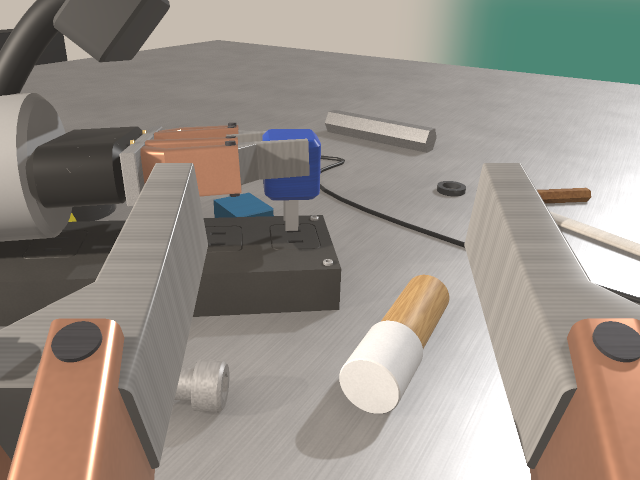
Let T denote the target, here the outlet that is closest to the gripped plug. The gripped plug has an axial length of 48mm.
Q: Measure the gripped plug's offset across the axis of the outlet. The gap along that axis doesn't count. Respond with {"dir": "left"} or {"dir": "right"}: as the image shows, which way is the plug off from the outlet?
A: {"dir": "left"}
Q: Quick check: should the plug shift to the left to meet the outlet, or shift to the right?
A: It should shift to the right.
